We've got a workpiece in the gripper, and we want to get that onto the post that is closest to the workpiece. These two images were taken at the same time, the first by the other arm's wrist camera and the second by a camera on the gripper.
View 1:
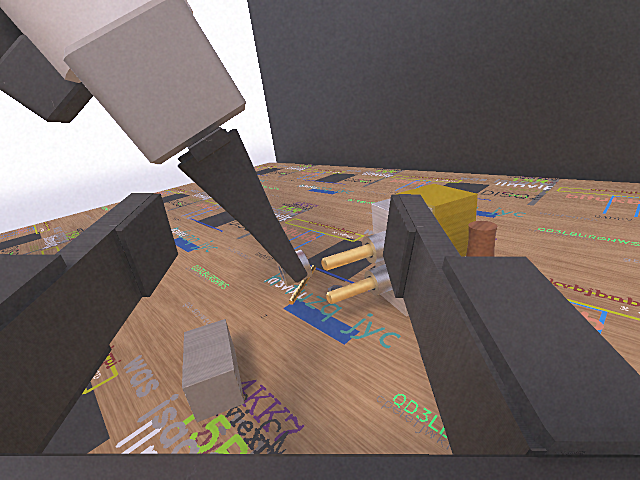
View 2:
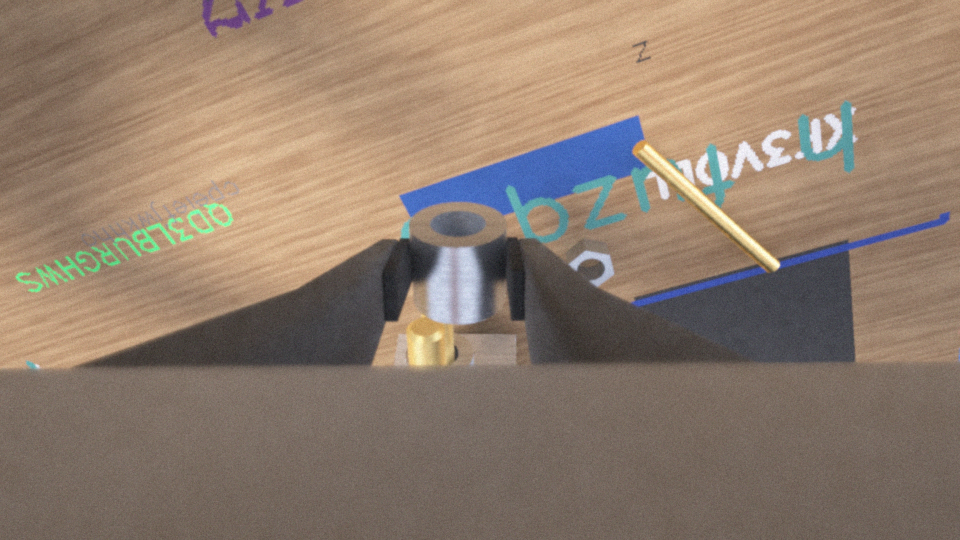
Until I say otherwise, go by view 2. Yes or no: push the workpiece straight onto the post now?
No. Tilt the workpiece's tail end 6 deg toward the camera, pivoting on its leading end. Shift the workpiece 8 mm left and 2 mm away from the camera. Then push it straight on.
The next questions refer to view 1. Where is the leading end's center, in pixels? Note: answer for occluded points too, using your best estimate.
[306, 262]
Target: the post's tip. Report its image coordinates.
[323, 264]
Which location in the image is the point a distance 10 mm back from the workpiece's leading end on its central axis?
[292, 268]
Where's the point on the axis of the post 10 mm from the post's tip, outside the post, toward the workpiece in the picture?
[309, 269]
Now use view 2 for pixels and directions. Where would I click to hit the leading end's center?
[459, 298]
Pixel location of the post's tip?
[425, 326]
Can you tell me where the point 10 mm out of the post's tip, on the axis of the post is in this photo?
[422, 291]
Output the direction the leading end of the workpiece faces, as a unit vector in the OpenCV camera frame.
[0.00, 0.85, 0.53]
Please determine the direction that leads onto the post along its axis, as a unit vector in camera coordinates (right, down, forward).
[0.01, 0.79, 0.61]
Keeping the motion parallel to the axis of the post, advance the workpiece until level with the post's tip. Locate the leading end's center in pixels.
[460, 330]
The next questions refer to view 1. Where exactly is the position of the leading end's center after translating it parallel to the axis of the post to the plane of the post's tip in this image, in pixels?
[318, 258]
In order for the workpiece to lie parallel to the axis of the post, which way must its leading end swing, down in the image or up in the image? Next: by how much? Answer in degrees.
5 deg down
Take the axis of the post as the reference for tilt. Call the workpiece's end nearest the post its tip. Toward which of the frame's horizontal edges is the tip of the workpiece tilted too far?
Toward the top edge
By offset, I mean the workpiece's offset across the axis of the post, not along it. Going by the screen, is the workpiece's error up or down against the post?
The error is up on the screen.
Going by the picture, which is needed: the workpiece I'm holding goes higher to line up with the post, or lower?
lower
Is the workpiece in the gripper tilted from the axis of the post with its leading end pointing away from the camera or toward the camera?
toward
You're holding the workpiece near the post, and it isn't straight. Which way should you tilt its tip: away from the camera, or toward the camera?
away
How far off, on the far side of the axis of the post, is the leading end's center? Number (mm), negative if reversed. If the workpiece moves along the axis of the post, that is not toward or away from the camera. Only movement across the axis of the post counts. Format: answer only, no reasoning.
6
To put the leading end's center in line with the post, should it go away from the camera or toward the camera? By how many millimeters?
6 mm toward
